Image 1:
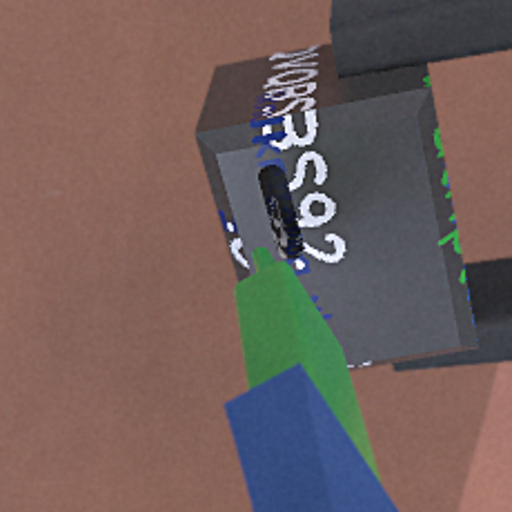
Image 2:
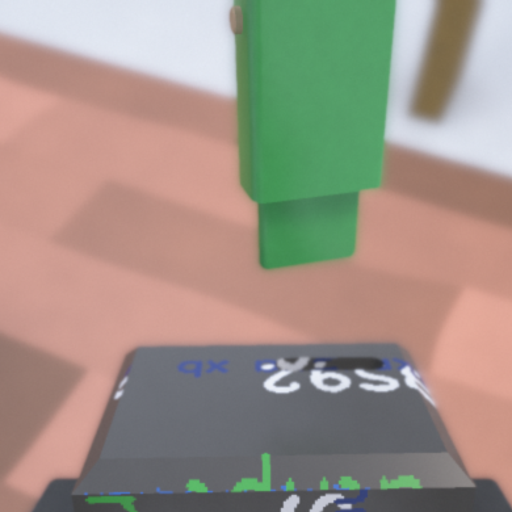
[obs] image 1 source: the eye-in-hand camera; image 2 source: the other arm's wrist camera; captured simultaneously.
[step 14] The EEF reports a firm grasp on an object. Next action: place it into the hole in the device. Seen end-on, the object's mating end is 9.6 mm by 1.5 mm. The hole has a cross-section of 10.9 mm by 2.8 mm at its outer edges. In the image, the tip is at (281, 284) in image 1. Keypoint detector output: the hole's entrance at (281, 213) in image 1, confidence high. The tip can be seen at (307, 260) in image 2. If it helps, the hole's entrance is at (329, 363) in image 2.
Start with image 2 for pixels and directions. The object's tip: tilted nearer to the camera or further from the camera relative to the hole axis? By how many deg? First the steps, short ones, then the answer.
If it were straight, the object would be seen about 72° from end-on
It's seen about 63° from end-on
Its back end leans 72 - 63 = 9° nearer to the camera, so its tip points further from the camera
Final answer: 9° further
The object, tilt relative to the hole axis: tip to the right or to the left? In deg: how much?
0°
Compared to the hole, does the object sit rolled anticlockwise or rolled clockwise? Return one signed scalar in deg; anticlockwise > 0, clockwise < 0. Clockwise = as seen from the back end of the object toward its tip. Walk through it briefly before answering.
Across its tip, its midline runs from (262, 267) to (351, 253)
Matched to the hole, that would run from (260, 261) to (355, 259)
So it's rolled about 16° anticlockwise
Final answer: 16
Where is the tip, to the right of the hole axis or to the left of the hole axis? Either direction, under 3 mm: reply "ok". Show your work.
Tip at (307, 260), hole at (329, 363)
Gap along the axis ≈ 10.8 mm
Pushed straight in, it lands at (305, 363)
Its miss has a component of 24.4 px to the left
Scale that way ≈ 10.07 px/mm
Offset = 24.4 / 10.07 = 2.4 mm
Final answer: ok
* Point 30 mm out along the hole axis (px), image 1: (262, 373)
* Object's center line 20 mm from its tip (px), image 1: (306, 397)
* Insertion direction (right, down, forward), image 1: [-0.02, -0.51, 0.86]
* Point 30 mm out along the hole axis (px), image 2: (342, 35)
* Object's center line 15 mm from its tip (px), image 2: (312, 94)
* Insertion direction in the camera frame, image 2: [0.00, 0.91, 0.41]
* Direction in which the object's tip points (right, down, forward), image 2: [0.00, 0.84, 0.55]
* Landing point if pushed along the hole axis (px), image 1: (286, 234)
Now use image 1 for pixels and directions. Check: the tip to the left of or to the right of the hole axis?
Right
